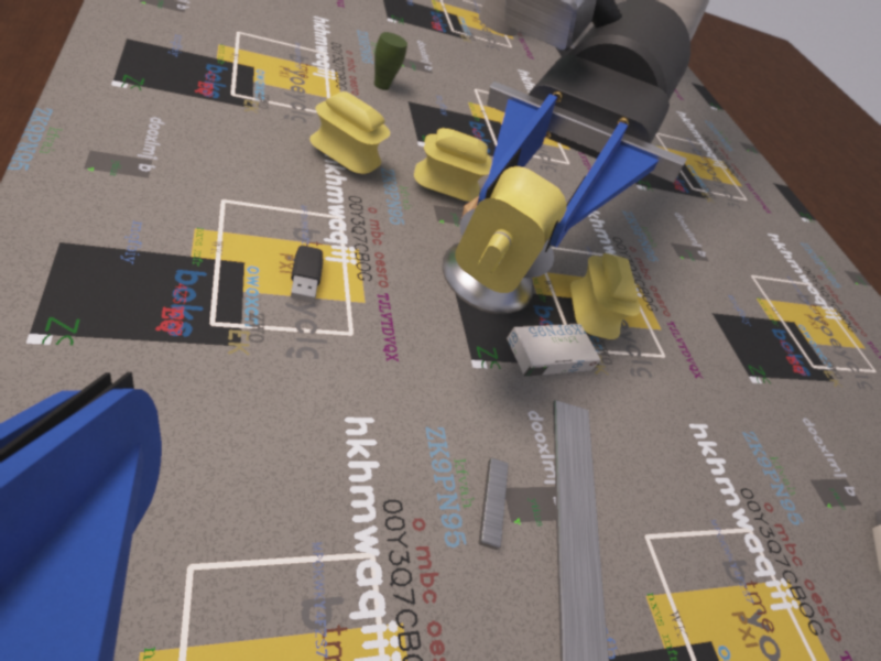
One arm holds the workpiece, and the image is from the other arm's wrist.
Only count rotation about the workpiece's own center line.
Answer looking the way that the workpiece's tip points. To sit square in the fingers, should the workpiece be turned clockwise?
yes
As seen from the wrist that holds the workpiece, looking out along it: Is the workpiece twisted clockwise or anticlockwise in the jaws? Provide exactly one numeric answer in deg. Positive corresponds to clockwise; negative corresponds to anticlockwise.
-11
